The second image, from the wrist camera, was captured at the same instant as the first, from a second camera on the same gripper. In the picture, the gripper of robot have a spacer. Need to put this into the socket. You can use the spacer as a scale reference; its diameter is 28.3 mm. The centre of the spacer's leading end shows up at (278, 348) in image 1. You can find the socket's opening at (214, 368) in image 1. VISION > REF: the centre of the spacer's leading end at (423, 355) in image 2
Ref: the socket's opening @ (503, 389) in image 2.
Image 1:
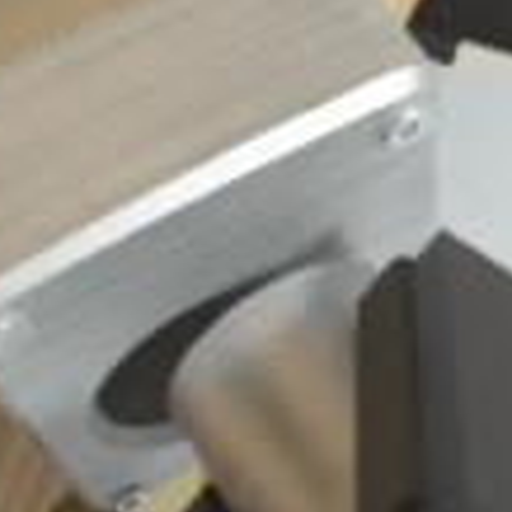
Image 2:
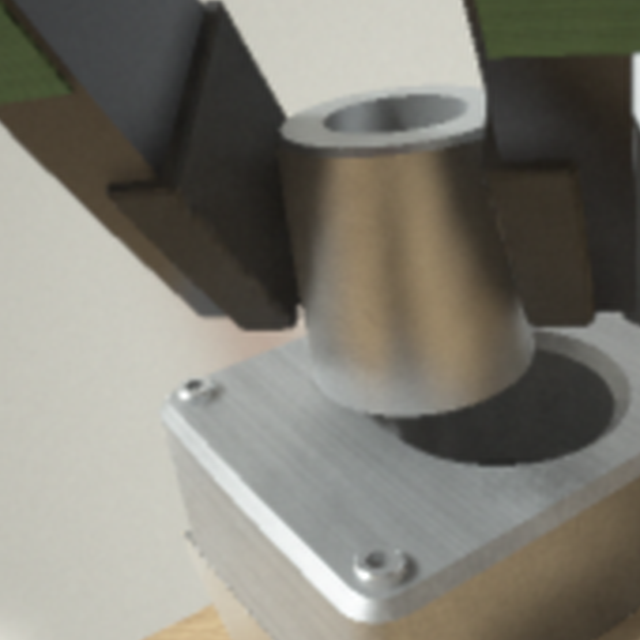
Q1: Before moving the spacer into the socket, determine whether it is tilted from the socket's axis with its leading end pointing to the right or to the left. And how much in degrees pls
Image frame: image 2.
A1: right, 3°

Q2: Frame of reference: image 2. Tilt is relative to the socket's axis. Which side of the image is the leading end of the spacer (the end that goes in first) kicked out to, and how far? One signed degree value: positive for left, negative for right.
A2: -3°

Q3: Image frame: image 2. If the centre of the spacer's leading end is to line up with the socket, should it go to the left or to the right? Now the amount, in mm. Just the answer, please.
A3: right, 10.0 mm

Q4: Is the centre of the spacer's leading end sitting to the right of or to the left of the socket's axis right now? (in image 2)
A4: left

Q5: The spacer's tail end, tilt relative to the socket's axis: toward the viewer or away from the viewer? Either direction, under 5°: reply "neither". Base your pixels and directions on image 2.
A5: neither

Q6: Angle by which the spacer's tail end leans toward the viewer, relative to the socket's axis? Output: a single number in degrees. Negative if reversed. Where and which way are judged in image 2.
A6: -2

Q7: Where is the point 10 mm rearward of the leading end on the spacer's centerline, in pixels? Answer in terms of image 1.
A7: (325, 416)

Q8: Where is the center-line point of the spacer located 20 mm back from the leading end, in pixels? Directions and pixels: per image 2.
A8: (405, 207)

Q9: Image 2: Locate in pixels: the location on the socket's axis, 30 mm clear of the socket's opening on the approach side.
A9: (499, 168)

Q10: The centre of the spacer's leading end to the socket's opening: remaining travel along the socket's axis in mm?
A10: 4.9 mm

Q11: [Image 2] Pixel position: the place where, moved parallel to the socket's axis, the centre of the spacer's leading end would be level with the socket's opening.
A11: (426, 388)

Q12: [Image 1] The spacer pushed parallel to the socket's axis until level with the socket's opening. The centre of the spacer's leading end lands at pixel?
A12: (258, 314)
